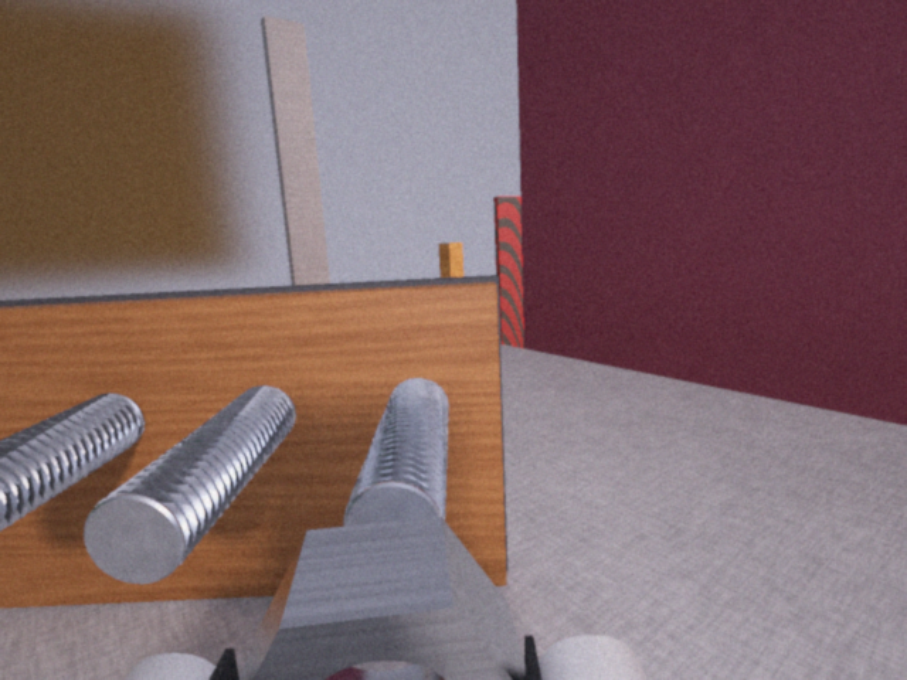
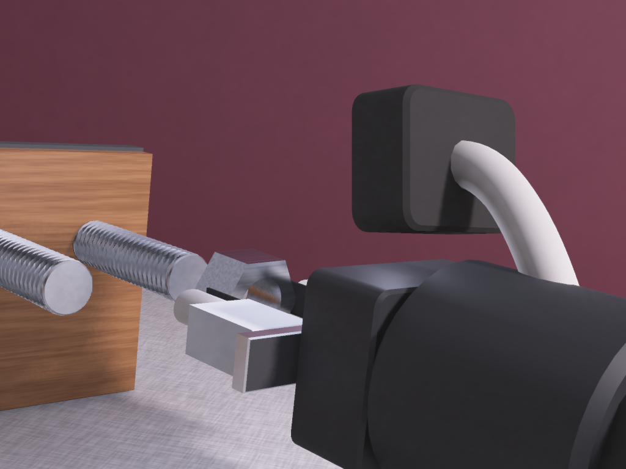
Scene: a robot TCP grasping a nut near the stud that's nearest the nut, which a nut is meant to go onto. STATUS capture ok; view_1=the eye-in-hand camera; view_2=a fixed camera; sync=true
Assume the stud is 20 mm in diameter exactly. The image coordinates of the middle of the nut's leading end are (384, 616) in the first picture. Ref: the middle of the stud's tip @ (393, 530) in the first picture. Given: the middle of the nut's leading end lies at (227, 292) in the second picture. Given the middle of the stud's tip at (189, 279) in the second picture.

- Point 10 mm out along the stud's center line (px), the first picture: (386, 563)
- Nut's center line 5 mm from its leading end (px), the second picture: (237, 296)
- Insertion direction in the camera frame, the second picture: [-0.67, -0.19, 0.72]
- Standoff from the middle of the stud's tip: 22 mm
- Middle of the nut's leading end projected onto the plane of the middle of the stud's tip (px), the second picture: (192, 279)
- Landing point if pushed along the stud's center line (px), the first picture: (400, 530)
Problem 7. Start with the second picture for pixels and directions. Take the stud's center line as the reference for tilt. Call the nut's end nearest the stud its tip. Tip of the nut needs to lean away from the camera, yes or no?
Yes
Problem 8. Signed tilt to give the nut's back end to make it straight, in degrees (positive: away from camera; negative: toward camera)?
-7°
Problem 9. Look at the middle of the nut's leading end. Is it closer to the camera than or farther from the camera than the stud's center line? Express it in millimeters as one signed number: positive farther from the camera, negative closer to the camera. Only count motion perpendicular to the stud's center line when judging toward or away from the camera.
1
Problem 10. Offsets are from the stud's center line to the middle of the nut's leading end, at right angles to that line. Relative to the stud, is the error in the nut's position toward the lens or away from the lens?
Away from the lens
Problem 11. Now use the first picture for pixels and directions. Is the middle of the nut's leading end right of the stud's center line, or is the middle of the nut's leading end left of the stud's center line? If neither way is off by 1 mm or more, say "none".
Right
